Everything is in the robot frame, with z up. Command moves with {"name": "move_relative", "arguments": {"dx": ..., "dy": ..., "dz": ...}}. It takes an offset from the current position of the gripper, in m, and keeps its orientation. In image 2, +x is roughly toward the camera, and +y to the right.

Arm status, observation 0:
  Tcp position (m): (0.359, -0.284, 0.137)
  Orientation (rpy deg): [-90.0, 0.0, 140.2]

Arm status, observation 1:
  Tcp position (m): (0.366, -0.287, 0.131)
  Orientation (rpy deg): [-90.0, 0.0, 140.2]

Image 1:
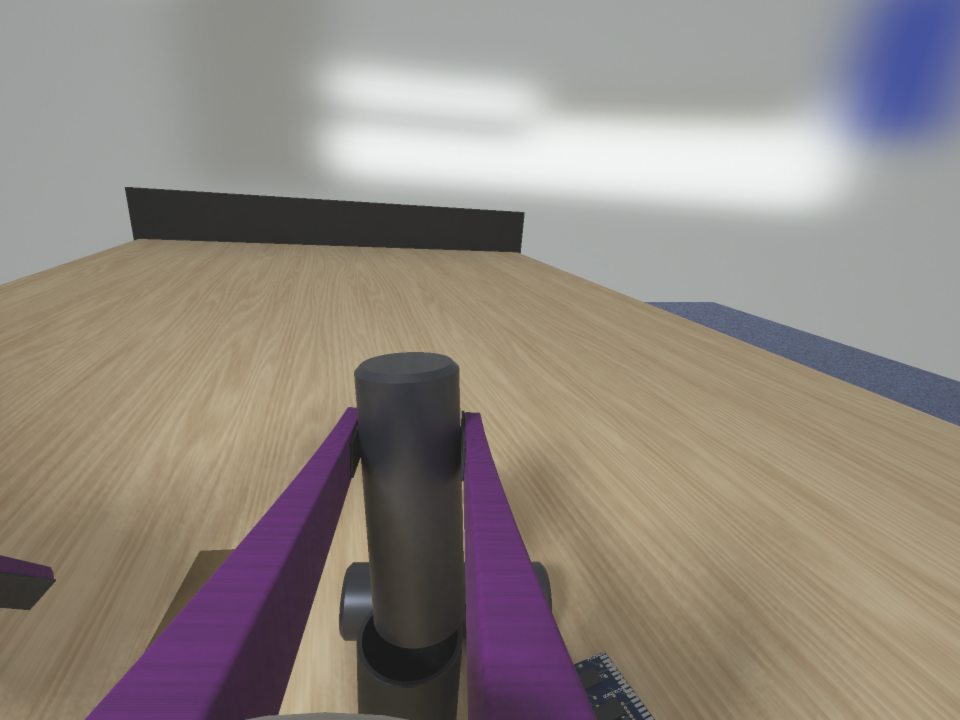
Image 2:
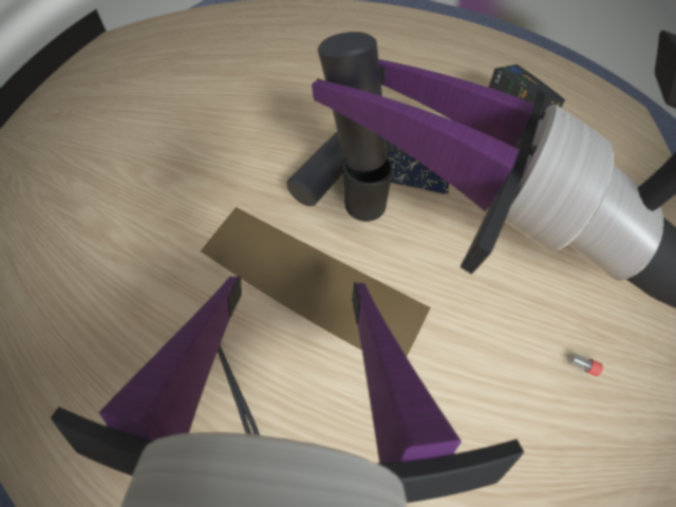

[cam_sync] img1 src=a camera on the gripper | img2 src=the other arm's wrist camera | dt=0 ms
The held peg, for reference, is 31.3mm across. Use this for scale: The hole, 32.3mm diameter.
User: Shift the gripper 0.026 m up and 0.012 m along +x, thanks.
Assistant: {"name": "move_relative", "arguments": {"dx": 0.012, "dy": 0.000, "dz": 0.026}}

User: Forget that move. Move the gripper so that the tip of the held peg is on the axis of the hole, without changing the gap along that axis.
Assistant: {"name": "move_relative", "arguments": {"dx": 0.005, "dy": 0.002, "dz": 0.000}}

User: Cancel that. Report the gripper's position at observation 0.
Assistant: (0.359, -0.284, 0.137)
